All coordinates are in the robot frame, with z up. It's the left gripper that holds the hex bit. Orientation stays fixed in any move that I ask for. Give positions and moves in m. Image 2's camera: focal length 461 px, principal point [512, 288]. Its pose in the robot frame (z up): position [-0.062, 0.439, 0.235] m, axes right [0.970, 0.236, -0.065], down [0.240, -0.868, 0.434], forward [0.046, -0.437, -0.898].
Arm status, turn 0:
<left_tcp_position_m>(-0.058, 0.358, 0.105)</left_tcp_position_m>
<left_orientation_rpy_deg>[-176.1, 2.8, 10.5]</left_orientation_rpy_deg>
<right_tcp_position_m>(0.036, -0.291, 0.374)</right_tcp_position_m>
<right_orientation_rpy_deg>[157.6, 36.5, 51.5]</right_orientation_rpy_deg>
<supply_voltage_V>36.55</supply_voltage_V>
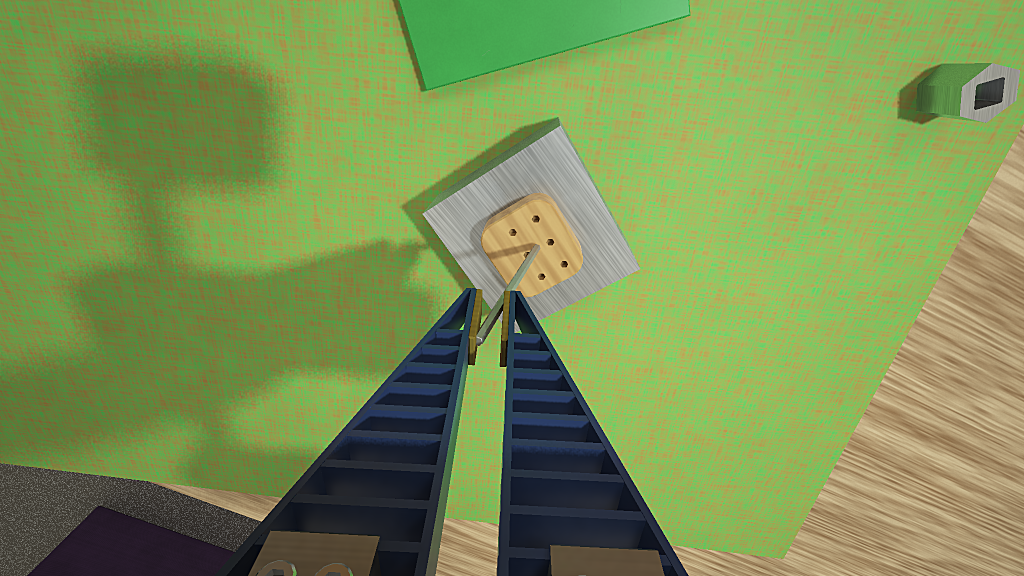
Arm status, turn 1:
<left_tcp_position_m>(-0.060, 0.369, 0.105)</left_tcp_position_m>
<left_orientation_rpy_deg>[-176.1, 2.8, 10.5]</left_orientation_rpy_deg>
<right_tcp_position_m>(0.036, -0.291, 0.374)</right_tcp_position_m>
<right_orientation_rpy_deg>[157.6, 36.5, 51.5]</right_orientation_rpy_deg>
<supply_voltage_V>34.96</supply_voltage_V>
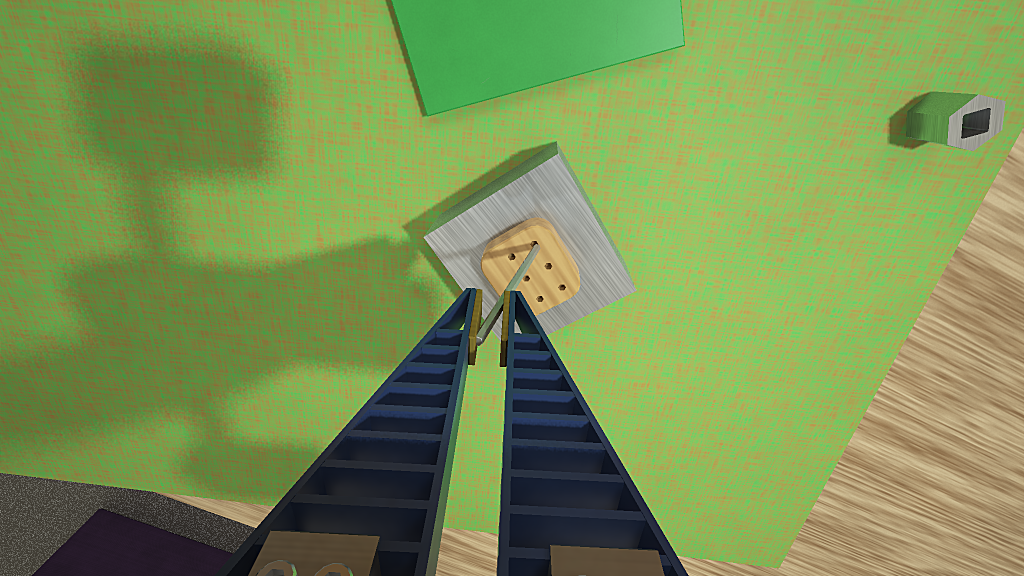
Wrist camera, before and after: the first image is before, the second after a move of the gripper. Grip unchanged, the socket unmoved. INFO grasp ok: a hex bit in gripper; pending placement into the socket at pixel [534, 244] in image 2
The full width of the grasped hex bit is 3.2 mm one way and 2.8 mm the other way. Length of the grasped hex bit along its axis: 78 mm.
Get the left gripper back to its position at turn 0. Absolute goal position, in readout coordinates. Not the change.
(-0.058, 0.358, 0.105)
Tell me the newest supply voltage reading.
34.96 V
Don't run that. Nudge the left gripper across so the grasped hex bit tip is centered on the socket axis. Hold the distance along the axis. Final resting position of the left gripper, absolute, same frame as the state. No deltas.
(-0.061, 0.369, 0.105)
